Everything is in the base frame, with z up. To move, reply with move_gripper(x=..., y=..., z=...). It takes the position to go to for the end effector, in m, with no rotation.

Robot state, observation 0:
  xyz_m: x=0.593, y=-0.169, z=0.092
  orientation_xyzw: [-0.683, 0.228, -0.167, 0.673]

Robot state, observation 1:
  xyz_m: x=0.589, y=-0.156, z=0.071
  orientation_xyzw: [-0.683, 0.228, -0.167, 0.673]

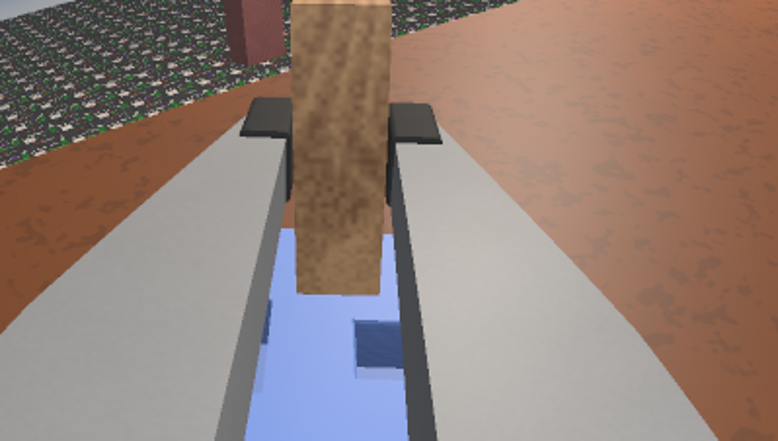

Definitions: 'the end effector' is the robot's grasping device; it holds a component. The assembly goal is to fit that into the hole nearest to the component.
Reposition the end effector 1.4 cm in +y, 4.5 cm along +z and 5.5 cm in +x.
move_gripper(x=0.644, y=-0.142, z=0.116)
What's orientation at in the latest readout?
[-0.683, 0.228, -0.167, 0.673]
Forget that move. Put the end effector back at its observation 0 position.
move_gripper(x=0.593, y=-0.169, z=0.092)
